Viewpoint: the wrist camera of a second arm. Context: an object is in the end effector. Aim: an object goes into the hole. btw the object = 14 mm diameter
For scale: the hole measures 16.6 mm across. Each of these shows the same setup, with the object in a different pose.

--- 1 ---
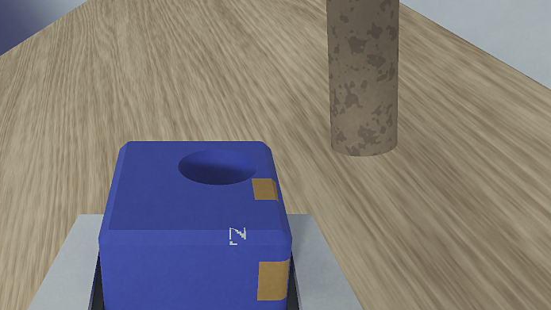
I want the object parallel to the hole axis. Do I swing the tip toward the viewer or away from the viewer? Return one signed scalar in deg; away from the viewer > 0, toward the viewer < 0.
2
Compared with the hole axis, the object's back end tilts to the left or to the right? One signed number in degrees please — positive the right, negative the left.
-8
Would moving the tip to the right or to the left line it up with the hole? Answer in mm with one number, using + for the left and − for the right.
30.5
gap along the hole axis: 1.1 mm

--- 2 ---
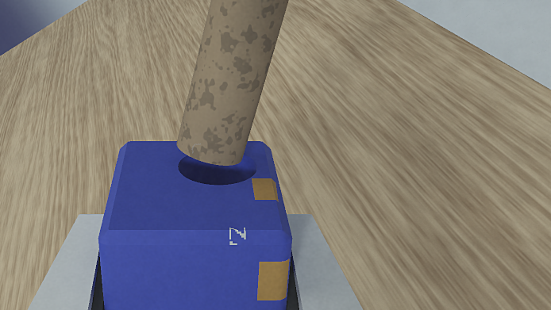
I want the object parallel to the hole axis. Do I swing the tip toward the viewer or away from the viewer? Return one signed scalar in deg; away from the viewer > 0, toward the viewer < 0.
4
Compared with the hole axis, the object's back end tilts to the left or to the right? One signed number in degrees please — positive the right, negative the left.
13
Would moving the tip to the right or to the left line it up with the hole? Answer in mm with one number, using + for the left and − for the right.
-1.7
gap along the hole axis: 3.2 mm
